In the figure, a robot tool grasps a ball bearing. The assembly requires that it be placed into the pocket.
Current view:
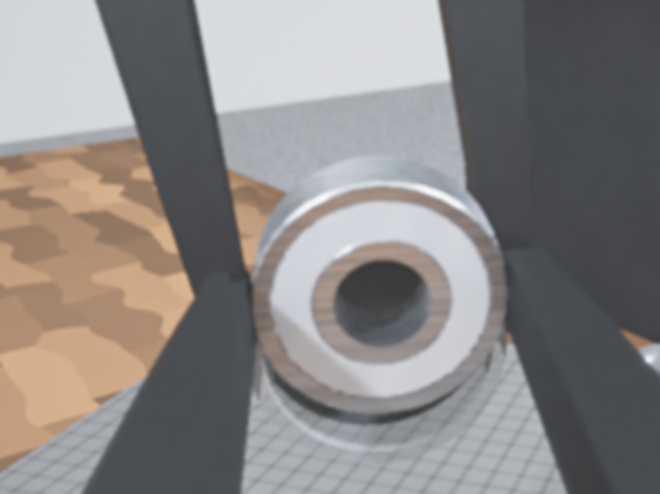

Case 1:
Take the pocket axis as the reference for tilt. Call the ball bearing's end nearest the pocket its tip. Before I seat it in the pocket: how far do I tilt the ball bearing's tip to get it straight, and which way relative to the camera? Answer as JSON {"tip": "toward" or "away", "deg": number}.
{"tip": "away", "deg": 4}

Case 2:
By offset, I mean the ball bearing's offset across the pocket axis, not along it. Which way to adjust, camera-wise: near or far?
Far.

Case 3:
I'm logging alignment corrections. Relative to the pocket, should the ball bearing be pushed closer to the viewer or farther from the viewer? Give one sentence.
It should be pushed farther from the viewer.

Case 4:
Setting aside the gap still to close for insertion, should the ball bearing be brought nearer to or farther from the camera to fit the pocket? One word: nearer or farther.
farther
